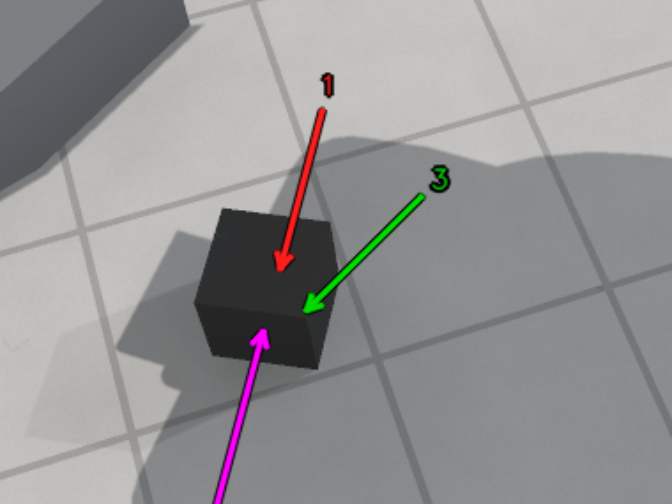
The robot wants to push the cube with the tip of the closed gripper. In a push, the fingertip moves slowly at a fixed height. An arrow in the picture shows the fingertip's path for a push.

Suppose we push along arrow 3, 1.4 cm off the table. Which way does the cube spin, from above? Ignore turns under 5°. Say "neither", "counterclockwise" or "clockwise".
clockwise
